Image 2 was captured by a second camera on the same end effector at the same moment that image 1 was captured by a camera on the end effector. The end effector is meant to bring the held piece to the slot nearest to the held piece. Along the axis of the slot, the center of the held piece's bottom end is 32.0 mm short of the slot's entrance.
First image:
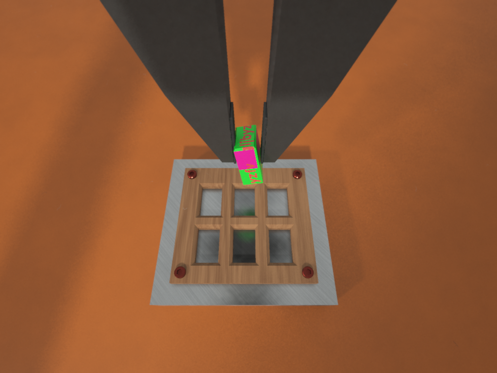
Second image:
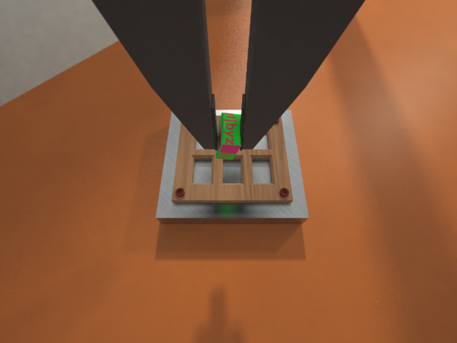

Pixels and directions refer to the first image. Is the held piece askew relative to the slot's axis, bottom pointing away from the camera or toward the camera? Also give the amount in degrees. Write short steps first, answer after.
If it were straight, the held piece would be seen about 31° from end-on
It's seen about 44° from end-on
Its top leans 44 - 31 = 13° away from the camera, so its bottom points toward the camera
Final answer: toward, 13 degrees
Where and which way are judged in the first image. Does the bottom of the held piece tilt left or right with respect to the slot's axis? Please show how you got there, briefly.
Bottom at [253, 172]
20 mm back along its center line: [246, 144]
If it were straight, that would be at [254, 150]
The difference has a component of 7.4 px left
At about 2.15 px/mm, that's 7.4 / 2.15 = 3.4 mm
Its top leans asin(3.4 / 20) = 10° that way, so its bottom points right
Final answer: right
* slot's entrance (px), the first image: [244, 199]
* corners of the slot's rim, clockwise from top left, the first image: [234, 185], [254, 185], [255, 214], [233, 214]
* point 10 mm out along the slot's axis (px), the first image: [244, 192]
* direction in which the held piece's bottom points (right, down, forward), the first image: [0.17, 0.63, 0.75]
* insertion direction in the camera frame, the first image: [0.00, 0.46, 0.89]
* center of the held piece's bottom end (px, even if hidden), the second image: [224, 145]
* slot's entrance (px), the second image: [232, 169]
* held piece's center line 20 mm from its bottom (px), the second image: [230, 132]
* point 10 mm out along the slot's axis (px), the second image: [232, 162]
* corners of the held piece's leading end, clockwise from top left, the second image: [217, 133], [231, 134], [230, 158], [216, 157]
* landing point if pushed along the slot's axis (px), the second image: [224, 170]
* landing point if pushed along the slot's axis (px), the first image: [252, 197]
